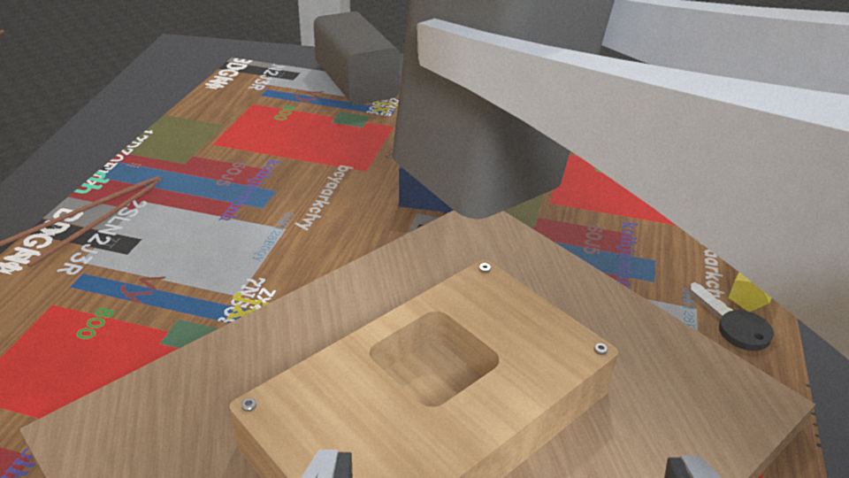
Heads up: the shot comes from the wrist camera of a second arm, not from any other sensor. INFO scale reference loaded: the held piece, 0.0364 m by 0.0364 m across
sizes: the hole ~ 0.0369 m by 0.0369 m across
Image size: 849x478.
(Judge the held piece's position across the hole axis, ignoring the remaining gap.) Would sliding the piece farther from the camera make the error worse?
No
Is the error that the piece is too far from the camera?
No
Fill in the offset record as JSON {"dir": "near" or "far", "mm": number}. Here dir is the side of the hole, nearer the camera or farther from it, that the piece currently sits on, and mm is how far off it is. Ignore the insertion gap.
{"dir": "near", "mm": 14.4}
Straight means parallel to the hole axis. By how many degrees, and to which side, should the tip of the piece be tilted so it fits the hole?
5° to the right
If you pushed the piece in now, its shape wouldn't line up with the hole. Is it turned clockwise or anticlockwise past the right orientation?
It's turned clockwise past it.
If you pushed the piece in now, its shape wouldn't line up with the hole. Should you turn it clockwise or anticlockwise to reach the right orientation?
Turn it anticlockwise.
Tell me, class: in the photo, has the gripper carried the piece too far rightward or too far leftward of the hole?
It has carried it too far rightward.
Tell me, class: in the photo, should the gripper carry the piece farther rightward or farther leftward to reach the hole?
It should carry it farther leftward.
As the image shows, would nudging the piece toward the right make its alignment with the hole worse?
Yes
